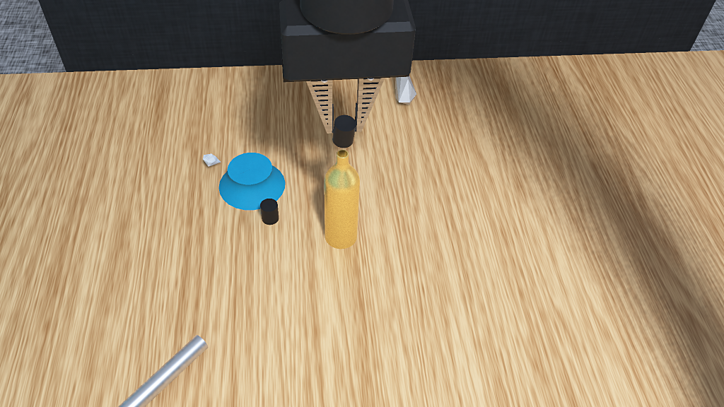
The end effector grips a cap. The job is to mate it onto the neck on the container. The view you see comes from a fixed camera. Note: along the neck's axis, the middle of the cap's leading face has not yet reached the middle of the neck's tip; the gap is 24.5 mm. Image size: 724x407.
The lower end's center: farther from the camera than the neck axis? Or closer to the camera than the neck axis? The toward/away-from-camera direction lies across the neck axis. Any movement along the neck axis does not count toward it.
Closer
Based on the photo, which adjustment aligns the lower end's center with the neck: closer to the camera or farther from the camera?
Farther
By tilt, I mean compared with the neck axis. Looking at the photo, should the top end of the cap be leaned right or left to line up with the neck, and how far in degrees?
Left, 5°
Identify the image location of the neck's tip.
x=342, y=153
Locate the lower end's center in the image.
x=342, y=139
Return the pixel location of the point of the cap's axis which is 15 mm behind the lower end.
x=344, y=128
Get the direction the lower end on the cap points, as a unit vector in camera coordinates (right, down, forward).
[-0.12, 0.55, 0.82]
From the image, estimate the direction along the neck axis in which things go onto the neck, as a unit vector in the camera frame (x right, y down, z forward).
[-0.04, 0.65, 0.76]
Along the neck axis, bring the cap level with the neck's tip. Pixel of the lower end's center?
x=342, y=160
